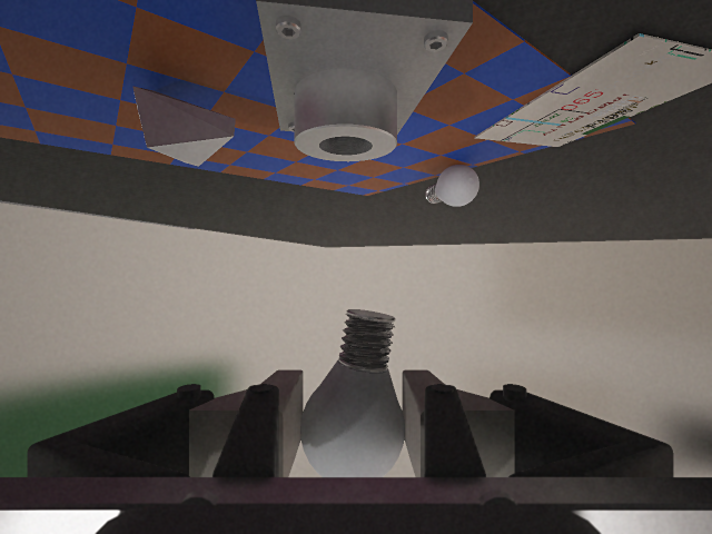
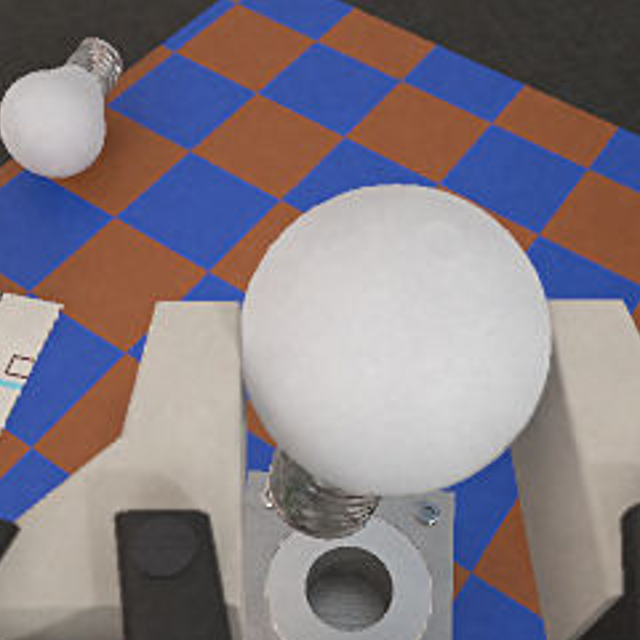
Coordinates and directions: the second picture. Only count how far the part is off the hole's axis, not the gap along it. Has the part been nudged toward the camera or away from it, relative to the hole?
Toward it
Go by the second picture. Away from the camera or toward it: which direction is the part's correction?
Away from the camera.
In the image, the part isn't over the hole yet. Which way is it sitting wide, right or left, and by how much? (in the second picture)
Left, 6.1 mm
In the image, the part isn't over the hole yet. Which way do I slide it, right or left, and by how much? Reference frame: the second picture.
Right, 6.1 mm
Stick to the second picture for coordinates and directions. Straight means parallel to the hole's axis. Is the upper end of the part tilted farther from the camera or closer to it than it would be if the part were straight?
farther
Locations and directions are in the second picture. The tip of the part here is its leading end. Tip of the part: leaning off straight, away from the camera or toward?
Toward
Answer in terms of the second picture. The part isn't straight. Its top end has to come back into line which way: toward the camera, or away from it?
toward
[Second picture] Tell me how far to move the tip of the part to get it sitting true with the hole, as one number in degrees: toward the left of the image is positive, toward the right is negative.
-9°
